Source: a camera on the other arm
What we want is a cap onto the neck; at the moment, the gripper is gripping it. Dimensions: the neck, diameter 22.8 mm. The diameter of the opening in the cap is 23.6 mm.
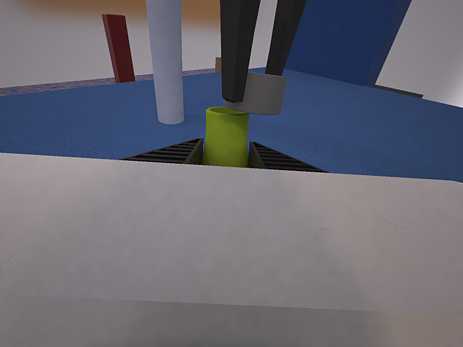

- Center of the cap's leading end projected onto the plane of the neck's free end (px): (251, 116)
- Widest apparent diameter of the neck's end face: 42 px
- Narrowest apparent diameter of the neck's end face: 8 px
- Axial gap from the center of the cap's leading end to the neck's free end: 3.7 mm
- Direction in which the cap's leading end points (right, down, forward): [-0.12, 0.90, 0.43]
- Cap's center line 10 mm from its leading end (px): (255, 85)
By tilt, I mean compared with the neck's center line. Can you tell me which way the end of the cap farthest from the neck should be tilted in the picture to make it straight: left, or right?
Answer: Left
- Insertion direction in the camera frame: [-0.06, 0.90, 0.43]
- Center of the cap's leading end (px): (251, 108)
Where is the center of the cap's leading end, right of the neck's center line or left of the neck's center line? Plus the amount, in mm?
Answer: 11.8 mm right
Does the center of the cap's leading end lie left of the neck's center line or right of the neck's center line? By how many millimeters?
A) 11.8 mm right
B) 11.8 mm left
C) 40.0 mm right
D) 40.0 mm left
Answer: A
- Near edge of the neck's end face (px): (226, 114)
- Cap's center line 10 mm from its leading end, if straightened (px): (254, 85)
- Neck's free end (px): (227, 110)
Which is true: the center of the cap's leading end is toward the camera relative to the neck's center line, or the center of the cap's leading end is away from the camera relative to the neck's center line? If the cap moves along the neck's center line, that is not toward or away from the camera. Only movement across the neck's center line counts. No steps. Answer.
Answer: Toward
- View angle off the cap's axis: 81°
